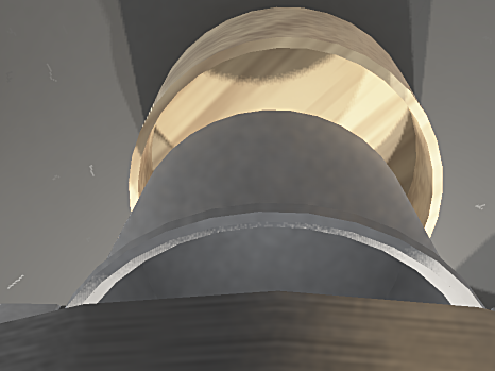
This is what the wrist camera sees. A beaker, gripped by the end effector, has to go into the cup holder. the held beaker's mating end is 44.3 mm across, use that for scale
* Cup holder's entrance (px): [283, 200]
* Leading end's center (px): [270, 246]
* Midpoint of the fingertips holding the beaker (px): [271, 338]
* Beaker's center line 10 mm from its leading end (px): [270, 277]
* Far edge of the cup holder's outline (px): [284, 322]
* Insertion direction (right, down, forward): [0.05, -0.53, 0.84]
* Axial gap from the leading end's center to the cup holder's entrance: 14.3 mm
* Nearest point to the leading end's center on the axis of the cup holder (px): [284, 236]
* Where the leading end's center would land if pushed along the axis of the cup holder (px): [271, 209]
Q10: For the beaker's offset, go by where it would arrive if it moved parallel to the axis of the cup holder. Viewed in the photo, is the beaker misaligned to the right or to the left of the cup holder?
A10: Left
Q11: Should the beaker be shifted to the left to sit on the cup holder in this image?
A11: No
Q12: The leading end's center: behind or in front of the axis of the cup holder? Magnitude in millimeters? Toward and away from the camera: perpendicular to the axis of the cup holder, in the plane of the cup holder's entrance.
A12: Behind, 1.8 mm
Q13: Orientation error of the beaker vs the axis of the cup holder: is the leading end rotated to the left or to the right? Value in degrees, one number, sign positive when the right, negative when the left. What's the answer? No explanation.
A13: 0
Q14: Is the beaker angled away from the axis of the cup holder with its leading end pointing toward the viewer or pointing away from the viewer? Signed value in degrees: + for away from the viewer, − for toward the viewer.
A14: 0
